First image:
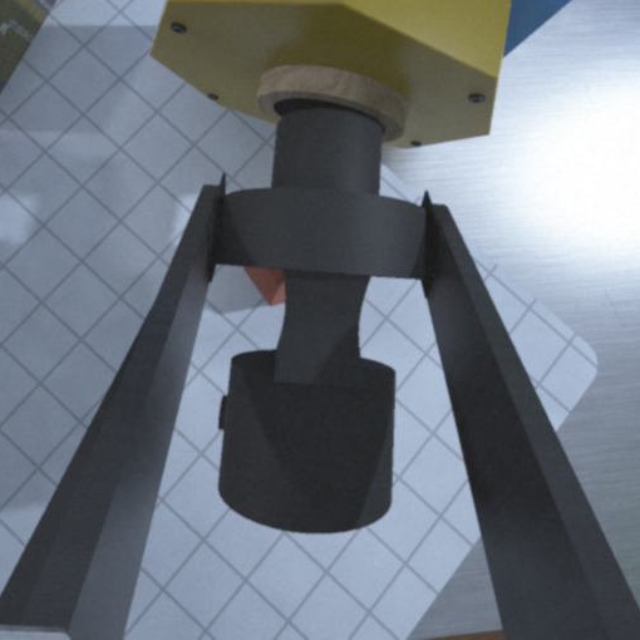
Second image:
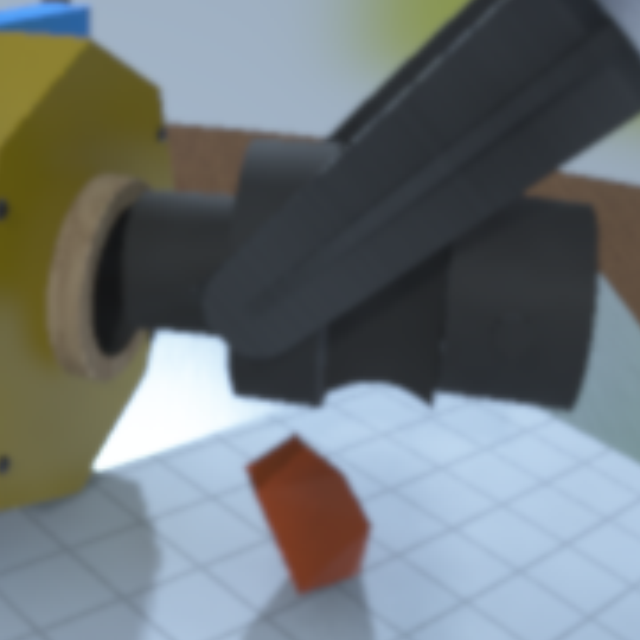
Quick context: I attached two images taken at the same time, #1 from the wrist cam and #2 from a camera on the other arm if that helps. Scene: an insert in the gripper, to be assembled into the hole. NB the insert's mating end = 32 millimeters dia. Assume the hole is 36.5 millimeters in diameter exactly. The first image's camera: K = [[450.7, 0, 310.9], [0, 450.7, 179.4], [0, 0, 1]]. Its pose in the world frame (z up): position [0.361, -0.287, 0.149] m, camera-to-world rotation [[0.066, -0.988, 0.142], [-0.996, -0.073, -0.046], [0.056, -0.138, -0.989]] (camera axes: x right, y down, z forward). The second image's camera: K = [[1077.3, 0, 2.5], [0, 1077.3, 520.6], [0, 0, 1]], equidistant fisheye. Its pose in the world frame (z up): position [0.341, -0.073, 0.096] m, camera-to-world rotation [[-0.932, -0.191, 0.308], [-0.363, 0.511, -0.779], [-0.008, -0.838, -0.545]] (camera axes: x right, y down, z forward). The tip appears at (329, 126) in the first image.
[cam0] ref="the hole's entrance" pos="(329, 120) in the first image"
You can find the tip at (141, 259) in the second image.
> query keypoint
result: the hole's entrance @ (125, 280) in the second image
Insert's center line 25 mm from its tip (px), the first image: (323, 207)
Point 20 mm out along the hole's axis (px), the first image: (315, 181)
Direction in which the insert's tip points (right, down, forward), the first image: [0.07, -0.98, 0.21]
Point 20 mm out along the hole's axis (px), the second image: (207, 297)
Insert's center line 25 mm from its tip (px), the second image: (250, 268)
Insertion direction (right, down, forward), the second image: [-0.87, -0.27, 0.42]
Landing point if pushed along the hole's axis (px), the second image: (126, 256)
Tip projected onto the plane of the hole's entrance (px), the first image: (331, 115)
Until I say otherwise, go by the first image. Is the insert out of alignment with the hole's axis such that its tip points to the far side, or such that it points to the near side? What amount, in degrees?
Far side, 3°
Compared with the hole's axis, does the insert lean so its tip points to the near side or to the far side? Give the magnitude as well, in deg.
Far side, 3°
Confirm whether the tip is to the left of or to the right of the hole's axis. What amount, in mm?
Right, 1 mm
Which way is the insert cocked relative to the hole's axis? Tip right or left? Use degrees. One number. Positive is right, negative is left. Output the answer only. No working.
-8
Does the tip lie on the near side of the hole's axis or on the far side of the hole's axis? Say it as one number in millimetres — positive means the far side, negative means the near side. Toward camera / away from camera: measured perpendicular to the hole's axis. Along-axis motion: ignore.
-6
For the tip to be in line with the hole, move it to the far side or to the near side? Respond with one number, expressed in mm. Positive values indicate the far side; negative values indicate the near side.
+6
